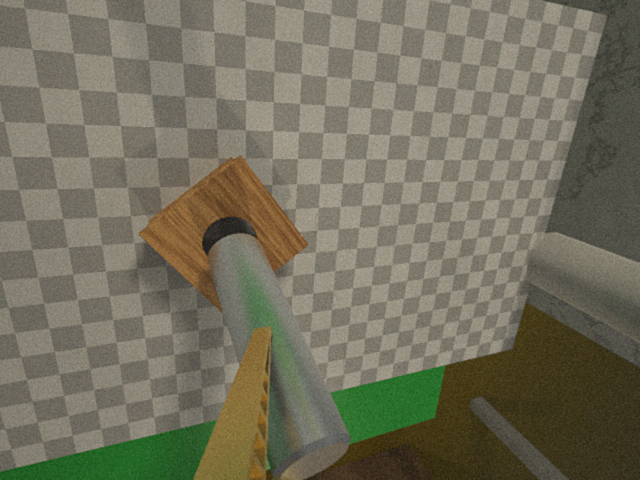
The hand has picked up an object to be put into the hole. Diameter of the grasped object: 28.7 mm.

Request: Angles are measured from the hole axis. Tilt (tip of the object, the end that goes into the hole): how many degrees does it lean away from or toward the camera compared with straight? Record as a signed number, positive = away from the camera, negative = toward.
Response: -20°
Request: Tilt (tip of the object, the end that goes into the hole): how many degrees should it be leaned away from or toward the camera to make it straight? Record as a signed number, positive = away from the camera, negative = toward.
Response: 20°
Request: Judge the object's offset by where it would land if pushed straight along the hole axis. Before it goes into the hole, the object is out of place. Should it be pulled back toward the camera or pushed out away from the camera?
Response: Pulled back
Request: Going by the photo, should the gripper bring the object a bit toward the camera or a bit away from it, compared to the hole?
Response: A bit toward the camera, 2 mm.
